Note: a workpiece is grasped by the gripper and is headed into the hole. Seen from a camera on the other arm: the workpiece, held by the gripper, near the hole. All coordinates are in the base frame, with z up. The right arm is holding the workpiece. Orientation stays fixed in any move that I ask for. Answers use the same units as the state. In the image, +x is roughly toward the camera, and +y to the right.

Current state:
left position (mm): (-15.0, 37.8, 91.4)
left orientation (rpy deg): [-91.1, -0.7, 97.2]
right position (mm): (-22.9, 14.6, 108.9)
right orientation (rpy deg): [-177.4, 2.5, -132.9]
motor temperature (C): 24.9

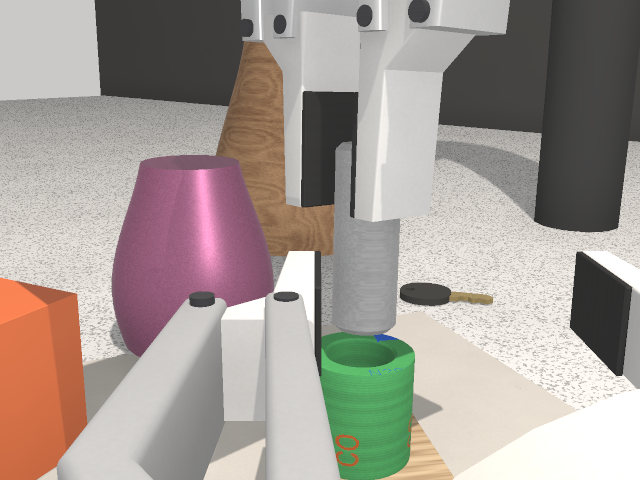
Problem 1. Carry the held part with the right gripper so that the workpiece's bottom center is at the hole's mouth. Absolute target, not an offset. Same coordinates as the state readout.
(-23.5, 13.9, 101.5)
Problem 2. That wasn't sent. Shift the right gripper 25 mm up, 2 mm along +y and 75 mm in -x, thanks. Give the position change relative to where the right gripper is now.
(-75.0, 2.0, 25.0)
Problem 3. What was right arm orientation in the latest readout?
[-177.4, 2.5, -132.9]
